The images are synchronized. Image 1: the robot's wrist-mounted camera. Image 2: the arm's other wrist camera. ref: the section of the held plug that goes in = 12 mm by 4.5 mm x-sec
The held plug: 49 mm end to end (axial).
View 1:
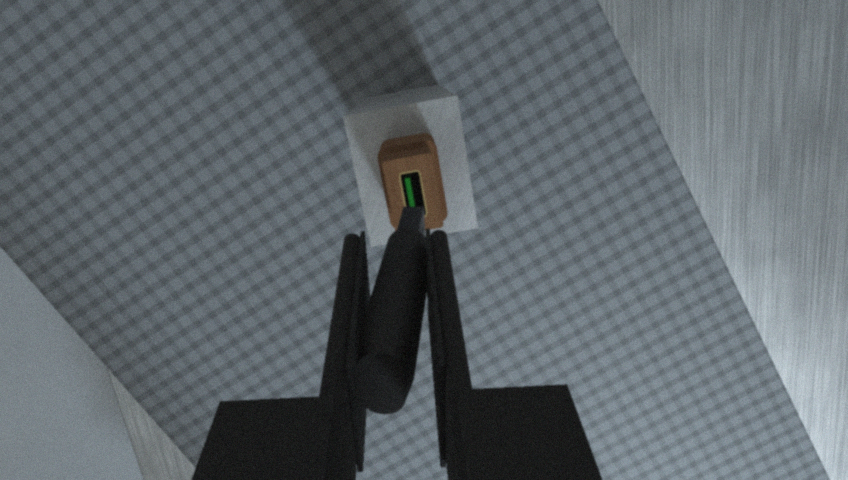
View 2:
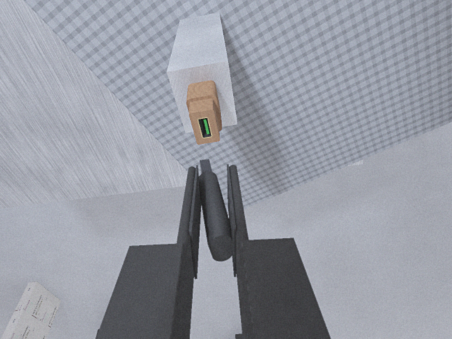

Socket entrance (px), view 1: (413,195)
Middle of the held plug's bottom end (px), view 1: (414,230)
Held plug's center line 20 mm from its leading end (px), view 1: (404,279)
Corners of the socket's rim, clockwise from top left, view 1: (399,174), (418,171), (426,215), (408,218)
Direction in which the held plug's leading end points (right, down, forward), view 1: [0.08, -0.47, 0.88]
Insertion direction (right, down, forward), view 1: [-0.03, -0.29, 0.96]
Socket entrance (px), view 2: (205,128)
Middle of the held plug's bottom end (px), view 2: (205,170)
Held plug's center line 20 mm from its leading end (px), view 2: (210,195)
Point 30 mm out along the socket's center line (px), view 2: (205,162)
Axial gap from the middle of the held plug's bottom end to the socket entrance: 36 mm
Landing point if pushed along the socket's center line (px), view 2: (204,127)
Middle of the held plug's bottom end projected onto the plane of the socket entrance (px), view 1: (413,195)

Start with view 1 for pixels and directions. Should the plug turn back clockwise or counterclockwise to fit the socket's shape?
counterclockwise

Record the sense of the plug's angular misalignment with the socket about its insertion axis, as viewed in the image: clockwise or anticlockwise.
clockwise

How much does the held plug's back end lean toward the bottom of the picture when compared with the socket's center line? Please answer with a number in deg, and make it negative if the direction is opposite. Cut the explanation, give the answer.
+11

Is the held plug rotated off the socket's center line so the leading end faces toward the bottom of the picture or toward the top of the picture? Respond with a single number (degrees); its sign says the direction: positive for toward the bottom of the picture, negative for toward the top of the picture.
-11

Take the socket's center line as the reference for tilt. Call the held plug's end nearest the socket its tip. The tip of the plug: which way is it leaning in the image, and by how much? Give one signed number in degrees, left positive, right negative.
-6°

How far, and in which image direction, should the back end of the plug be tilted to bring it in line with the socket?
6° to the right

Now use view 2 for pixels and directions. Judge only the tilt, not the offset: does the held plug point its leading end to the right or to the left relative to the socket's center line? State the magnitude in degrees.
Left, 6°

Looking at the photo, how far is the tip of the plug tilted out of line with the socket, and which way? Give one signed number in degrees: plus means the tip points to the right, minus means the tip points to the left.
-6°
